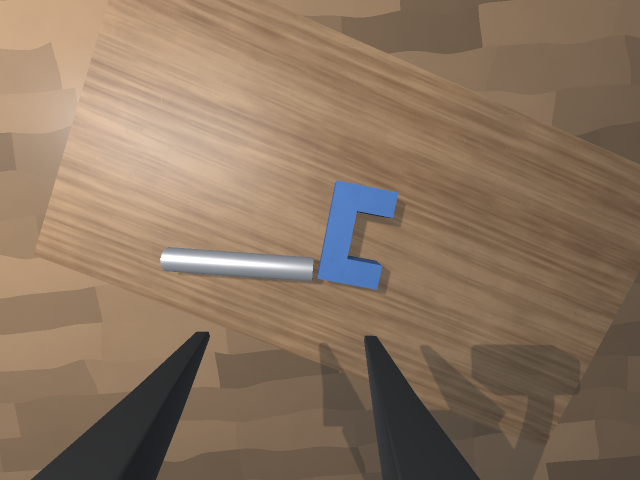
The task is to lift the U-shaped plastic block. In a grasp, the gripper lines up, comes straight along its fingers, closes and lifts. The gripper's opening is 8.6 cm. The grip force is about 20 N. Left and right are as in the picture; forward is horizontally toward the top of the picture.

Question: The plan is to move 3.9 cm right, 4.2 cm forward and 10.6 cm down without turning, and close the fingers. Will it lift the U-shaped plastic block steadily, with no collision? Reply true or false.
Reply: false

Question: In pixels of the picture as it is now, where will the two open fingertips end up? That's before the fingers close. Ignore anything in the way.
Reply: (295, 239) and (385, 241)

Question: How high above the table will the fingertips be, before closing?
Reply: 3.1 cm

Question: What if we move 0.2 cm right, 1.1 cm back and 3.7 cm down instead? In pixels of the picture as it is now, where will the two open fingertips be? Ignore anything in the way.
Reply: (235, 324) and (357, 327)

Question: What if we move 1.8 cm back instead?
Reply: (210, 363) and (363, 367)

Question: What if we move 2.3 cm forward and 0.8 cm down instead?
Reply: (213, 289) and (362, 293)

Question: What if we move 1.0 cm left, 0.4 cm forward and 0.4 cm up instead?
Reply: (186, 330) and (347, 334)
